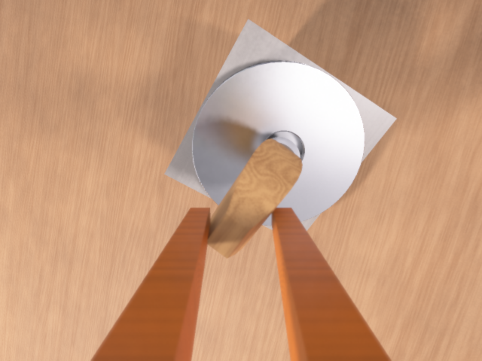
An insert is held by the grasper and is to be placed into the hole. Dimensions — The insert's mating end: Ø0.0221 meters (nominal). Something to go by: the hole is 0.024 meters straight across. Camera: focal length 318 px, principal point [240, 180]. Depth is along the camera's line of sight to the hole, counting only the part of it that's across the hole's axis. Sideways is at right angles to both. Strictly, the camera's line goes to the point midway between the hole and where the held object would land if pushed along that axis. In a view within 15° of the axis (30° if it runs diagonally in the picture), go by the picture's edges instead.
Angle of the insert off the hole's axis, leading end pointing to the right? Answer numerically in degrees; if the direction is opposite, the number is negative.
19
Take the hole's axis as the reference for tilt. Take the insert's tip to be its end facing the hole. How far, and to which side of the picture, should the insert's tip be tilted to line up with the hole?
19° to the left
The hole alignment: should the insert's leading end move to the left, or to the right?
right
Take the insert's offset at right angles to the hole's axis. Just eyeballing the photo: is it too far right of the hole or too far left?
It's too far left.
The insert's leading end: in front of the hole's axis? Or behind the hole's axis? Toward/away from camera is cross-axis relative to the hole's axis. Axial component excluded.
in front
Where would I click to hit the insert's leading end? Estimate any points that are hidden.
[280, 155]
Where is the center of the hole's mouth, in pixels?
[282, 152]
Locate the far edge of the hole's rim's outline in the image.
[289, 170]
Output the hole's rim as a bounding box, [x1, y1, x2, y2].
[261, 132, 303, 171]
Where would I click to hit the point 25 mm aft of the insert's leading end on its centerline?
[268, 173]
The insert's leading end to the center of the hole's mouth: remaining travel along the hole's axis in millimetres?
7 mm
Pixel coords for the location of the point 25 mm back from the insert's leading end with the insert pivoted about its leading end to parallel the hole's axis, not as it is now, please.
[286, 173]
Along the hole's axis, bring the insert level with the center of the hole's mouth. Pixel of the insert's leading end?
[279, 151]
